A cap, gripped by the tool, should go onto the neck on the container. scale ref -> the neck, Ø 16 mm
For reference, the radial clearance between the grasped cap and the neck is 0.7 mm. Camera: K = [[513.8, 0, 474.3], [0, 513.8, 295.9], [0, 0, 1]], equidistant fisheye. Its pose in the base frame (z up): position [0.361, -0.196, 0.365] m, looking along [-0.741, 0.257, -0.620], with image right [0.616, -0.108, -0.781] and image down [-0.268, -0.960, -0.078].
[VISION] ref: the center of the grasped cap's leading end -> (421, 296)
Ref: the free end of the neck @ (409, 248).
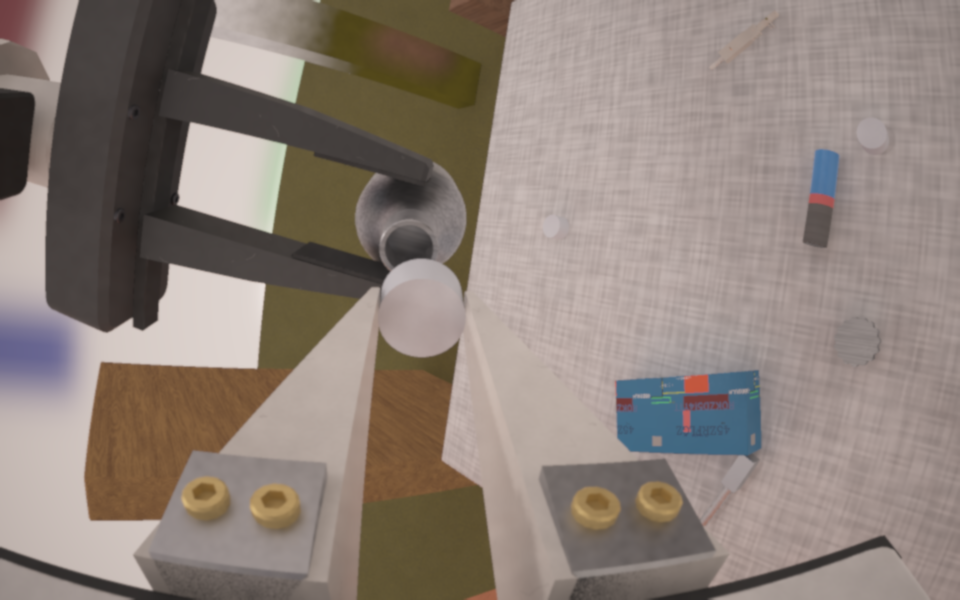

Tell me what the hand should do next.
Tilt the cap's tail end 4.5 degrees to the near side, pivoting on its leading end. Shift the cap 3.4 mm left and 13.1 mm to the near side. Then push it straight on.

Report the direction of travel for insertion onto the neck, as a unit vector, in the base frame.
[-0.66, 0.59, -0.47]

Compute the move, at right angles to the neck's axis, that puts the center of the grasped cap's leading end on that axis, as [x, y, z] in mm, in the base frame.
[5.2, 10.8, 6.2]

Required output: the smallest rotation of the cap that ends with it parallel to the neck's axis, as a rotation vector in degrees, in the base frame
[-2, 1, 4]
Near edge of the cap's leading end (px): (421, 258)
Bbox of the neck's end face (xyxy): [379, 219, 438, 277]
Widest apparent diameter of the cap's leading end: 80 px
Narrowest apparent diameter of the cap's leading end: 72 px
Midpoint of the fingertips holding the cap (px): (421, 304)
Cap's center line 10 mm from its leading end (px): (421, 312)
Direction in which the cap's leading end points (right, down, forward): [-0.10, -0.42, 0.90]
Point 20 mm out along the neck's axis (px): (407, 271)
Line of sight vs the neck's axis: 15.1 degrees
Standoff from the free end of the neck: 0.9 mm
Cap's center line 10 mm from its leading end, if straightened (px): (421, 309)
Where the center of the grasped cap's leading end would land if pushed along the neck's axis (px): (421, 295)
